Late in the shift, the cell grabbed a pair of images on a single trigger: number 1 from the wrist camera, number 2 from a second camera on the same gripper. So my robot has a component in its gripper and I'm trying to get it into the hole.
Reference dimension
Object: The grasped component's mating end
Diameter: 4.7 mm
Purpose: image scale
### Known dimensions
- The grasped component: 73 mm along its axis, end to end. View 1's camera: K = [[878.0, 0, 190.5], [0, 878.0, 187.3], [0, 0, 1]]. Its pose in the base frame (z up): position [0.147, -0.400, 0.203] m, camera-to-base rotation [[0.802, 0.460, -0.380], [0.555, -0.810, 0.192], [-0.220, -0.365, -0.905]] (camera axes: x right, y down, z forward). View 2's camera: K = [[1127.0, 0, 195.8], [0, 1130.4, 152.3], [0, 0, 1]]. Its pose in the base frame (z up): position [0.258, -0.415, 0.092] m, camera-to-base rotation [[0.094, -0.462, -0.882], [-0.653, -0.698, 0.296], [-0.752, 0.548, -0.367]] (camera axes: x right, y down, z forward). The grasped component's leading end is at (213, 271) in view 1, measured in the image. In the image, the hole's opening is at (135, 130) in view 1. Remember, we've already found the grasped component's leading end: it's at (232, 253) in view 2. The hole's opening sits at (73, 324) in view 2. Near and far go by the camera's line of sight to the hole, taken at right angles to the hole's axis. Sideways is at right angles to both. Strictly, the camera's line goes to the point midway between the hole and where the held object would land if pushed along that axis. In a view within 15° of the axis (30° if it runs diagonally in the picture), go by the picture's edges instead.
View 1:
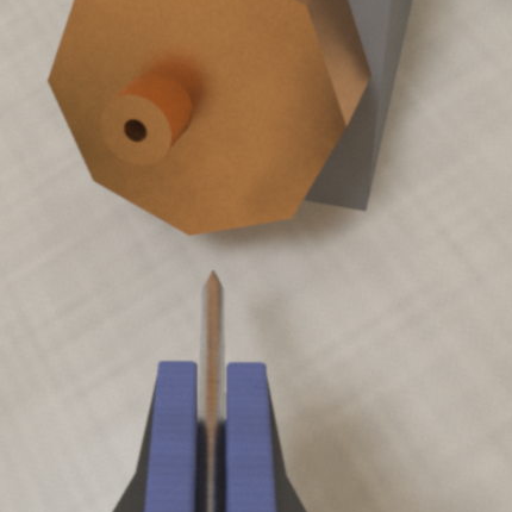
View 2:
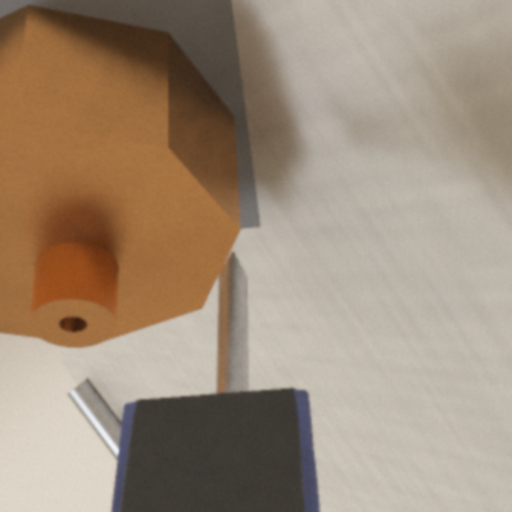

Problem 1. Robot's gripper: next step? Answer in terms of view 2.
Swing the component's tail end 3 degrees right and 18 degrees away from the camera, pivoting on its tip. Move the component 27 mm left and 22 mm away from the camera. Then guide it straight in.

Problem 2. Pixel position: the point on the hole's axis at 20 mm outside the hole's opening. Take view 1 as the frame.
(91, 176)

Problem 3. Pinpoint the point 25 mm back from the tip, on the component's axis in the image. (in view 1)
(212, 349)

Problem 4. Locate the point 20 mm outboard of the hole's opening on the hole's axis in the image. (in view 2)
(66, 426)

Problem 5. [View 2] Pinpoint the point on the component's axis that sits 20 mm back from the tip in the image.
(232, 330)

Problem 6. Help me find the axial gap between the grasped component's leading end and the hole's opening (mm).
0

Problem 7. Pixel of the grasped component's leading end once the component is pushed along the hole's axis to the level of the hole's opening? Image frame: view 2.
(232, 252)

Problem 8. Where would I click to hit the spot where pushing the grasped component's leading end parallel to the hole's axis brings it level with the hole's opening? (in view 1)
(213, 270)
